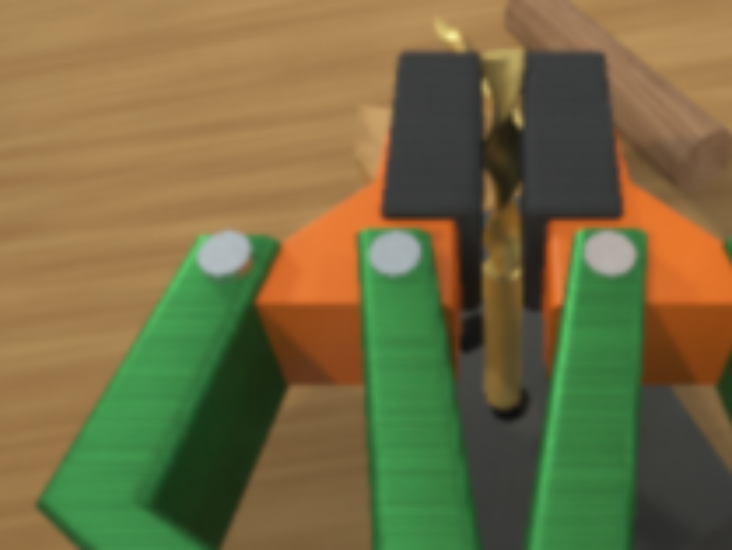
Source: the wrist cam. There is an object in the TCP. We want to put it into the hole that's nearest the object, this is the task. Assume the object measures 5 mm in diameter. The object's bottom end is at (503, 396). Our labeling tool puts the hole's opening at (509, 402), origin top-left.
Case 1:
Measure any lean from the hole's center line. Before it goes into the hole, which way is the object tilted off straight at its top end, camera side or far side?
Far side
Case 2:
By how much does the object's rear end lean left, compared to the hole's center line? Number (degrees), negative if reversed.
-12
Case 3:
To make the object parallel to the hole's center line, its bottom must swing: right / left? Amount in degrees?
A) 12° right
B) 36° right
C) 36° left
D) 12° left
A
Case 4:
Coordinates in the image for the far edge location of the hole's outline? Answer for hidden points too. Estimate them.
(504, 384)
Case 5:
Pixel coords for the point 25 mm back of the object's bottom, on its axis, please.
(503, 265)
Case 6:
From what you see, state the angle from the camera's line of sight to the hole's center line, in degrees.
27
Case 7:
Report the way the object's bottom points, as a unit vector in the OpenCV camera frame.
[0.00, 0.84, 0.54]
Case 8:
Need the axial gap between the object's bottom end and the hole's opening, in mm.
4.6
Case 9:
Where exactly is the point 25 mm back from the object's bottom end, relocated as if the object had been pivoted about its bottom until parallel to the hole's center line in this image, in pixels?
(474, 304)
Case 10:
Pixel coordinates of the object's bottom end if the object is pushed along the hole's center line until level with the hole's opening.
(507, 410)
